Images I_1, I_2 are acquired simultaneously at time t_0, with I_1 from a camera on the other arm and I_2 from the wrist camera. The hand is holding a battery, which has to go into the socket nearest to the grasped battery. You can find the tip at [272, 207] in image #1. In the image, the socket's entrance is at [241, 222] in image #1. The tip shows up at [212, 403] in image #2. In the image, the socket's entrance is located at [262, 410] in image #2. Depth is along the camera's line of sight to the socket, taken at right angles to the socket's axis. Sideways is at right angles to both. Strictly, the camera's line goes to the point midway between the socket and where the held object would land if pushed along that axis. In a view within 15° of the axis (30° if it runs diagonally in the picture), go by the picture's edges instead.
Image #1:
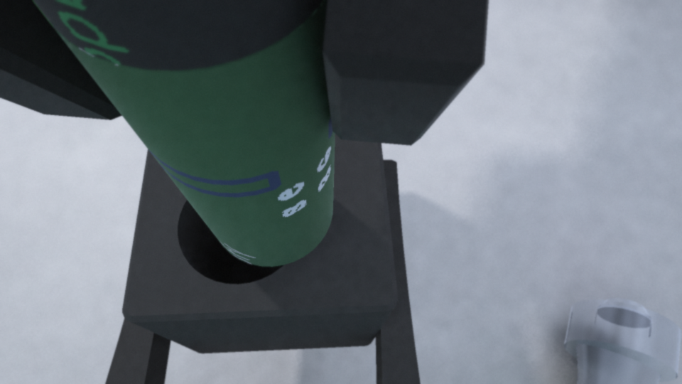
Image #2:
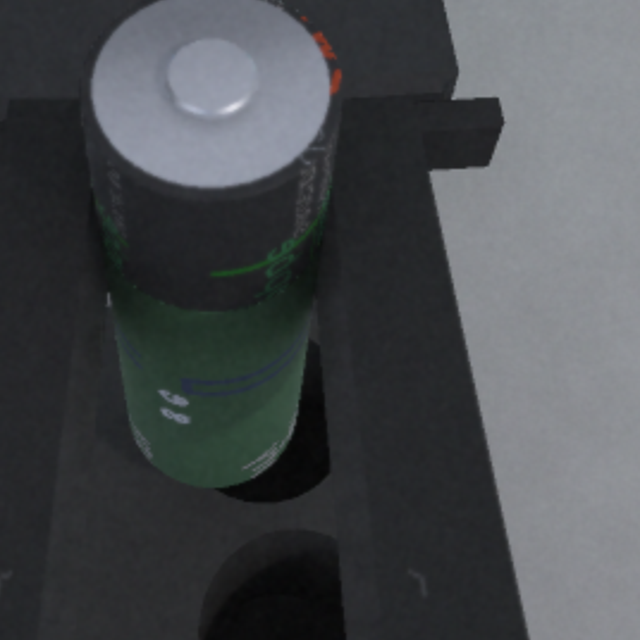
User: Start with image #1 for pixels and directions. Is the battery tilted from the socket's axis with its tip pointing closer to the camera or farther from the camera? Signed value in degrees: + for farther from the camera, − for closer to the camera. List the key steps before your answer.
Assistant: If it were straight, the battery would be seen about 25° from end-on
It's seen about 22° from end-on
Its rear end leans 25 - 22 = 3° closer to the camera, so its tip points farther from the camera
=> 3
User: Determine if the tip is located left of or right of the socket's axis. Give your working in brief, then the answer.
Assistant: Tip at [272, 207], socket at [241, 222]
Gap along the axis ≈ 6.1 mm
Pushed straight in, it lands at [276, 220]
Its miss has a component of 33.5 px right
Scale that way ≈ 5.5 px/mm
Offset = 33.5 / 5.5 = 6.1 mm
=> Right
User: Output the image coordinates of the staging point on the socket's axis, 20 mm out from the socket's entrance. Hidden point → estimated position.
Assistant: [217, 169]
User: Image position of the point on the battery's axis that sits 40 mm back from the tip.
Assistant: [221, 47]
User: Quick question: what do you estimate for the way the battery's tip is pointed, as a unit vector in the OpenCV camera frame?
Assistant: [-0.01, 0.39, 0.92]
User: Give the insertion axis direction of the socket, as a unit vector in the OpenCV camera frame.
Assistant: [-0.01, 0.44, 0.90]
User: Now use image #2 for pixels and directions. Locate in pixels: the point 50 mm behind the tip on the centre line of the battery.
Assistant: [211, 206]
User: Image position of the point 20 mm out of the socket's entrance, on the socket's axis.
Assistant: [268, 357]
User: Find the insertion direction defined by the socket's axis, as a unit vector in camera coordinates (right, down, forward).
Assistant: [-0.01, 0.56, 0.83]
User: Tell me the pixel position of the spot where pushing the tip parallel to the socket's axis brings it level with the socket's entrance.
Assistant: [212, 417]
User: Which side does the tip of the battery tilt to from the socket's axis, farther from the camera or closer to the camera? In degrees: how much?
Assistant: Closer, 3 deg
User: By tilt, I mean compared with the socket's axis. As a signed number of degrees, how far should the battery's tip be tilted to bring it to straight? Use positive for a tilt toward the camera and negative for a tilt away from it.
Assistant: -3°
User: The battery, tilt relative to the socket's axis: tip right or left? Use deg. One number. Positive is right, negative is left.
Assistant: 0
